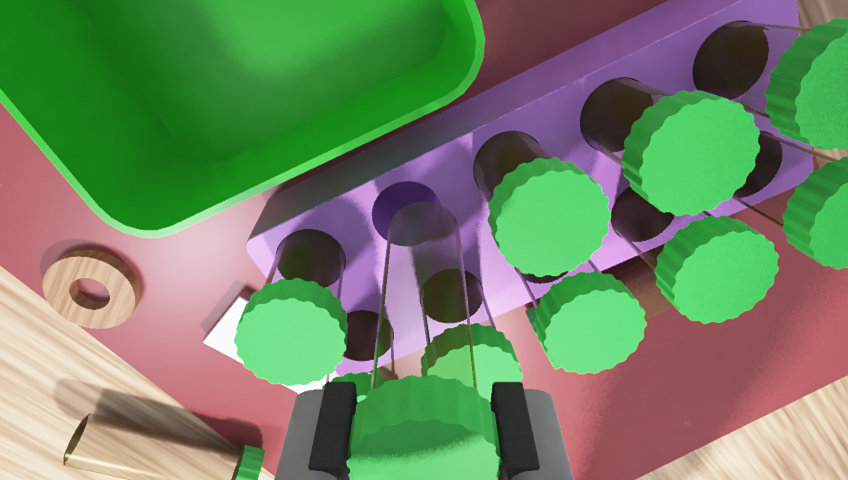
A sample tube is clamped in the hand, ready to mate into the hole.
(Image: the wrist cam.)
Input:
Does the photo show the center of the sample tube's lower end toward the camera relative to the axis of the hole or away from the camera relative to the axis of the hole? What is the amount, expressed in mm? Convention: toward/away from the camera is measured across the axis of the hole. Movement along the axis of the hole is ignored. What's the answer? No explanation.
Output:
Away, 3.7 mm
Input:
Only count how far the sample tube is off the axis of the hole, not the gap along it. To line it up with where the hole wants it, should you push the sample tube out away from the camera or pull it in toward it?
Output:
Pull in
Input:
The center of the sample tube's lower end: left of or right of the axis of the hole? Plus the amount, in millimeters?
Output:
Right, 5.2 mm
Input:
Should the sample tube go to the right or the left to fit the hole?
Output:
It should go to the left.
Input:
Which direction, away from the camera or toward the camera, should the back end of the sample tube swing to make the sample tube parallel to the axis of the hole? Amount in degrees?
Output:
Toward, 6 degrees
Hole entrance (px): x=407, y=214
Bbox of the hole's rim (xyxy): [371, 181, 442, 246]
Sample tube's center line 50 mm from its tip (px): x=424, y=324
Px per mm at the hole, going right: 2.6
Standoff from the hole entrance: 9.3 mm
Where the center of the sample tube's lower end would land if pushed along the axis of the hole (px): x=422, y=221
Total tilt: 8 degrees
